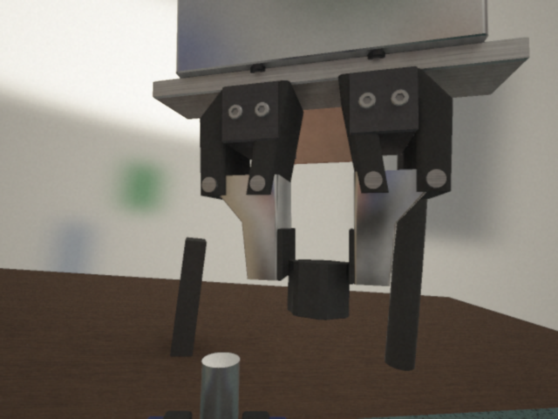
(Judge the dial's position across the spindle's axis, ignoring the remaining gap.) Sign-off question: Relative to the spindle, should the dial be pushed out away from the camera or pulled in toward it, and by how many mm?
In toward the camera, 19.8 mm

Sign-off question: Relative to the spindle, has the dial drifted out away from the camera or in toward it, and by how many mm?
Out away from the camera, 19.8 mm

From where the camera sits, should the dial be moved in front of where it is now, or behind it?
in front

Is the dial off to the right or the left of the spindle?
It's off to the right.

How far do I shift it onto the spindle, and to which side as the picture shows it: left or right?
25.9 mm to the left
